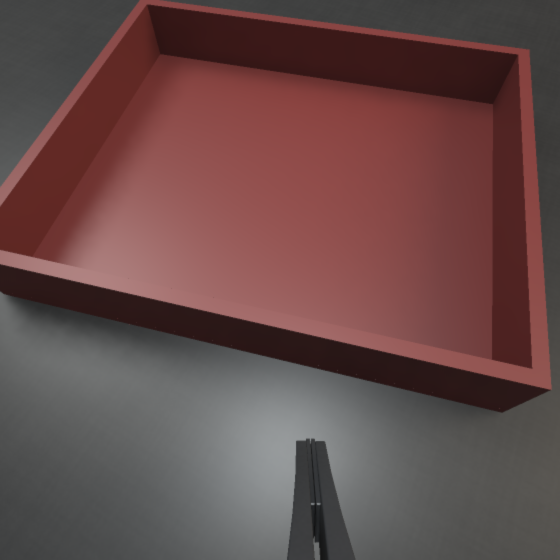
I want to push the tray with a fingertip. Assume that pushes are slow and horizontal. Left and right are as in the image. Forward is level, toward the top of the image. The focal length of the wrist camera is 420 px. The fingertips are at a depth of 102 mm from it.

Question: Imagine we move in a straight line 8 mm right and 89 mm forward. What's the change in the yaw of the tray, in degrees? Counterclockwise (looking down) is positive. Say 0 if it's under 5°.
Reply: 12
